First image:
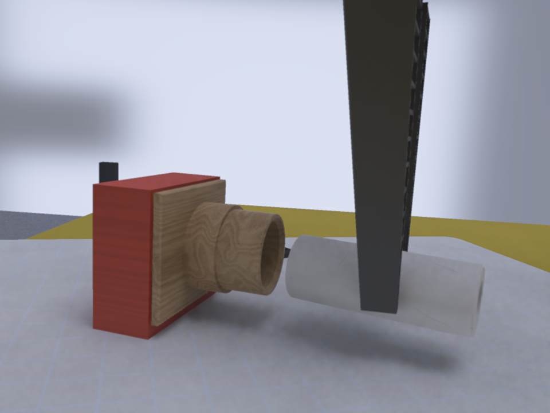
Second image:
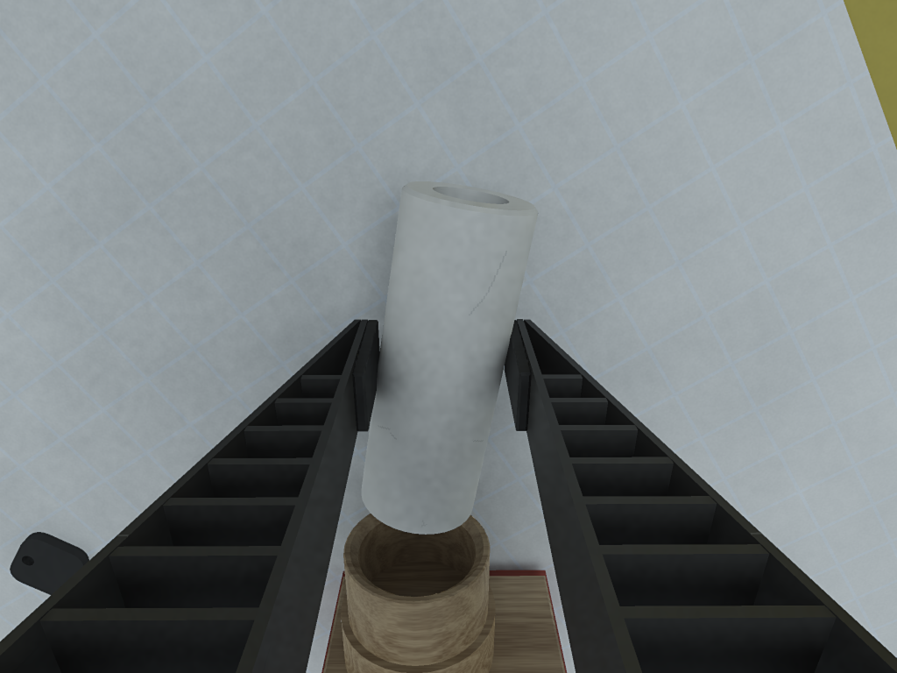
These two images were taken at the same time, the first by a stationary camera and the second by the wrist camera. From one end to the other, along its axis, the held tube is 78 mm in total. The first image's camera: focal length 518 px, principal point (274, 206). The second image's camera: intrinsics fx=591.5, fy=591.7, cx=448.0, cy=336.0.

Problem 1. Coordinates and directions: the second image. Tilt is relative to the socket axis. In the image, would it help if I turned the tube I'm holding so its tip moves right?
Yes

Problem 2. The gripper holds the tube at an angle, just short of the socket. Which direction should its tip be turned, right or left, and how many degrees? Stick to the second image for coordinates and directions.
Right, 9 degrees

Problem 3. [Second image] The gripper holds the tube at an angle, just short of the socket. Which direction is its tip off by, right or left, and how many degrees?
Left, 9 degrees

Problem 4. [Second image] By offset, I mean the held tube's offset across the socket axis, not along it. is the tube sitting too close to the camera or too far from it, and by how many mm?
too far from the camera, 3.6 mm

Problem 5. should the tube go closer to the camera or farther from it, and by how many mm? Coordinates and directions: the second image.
closer to the camera, 3.6 mm
